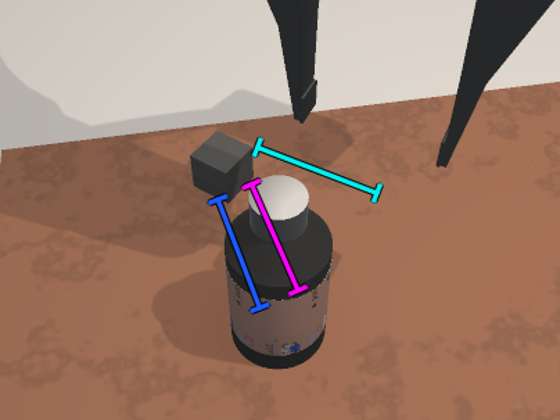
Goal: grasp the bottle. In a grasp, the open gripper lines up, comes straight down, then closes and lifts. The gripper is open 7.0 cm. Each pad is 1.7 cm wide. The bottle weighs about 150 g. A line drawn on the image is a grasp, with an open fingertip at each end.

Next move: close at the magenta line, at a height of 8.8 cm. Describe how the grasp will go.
It's held firmly, and lifts cleanly.
